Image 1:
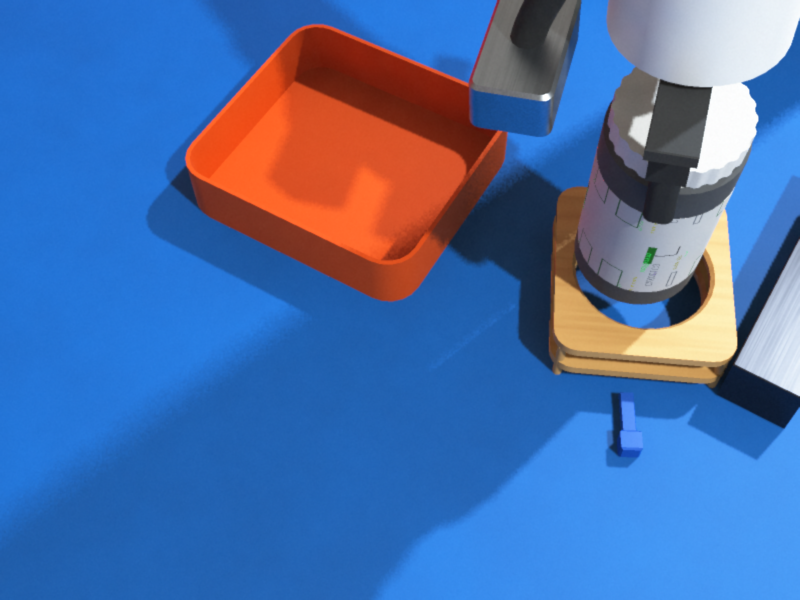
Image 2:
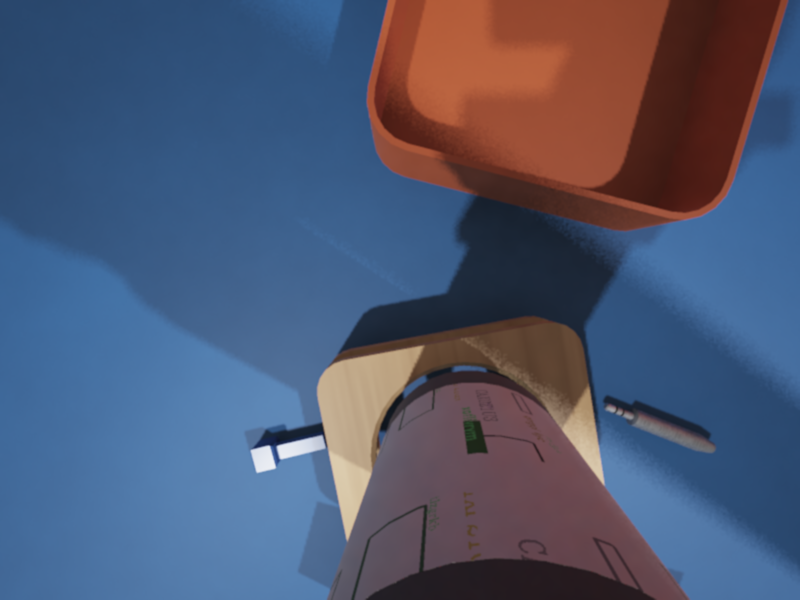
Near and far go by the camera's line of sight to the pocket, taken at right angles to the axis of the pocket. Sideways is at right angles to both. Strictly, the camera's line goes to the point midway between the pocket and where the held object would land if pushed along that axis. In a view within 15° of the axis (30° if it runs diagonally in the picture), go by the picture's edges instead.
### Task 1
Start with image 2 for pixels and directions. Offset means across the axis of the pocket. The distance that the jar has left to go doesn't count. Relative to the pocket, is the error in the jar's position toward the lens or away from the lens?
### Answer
Toward the lens
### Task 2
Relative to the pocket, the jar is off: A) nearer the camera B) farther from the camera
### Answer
A
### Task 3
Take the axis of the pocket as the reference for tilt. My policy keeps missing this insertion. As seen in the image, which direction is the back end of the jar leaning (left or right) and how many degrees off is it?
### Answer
Left, 7 degrees
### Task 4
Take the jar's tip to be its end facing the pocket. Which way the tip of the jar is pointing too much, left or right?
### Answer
It points too much to the right.
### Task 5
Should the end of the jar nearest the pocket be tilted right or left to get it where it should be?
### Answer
left
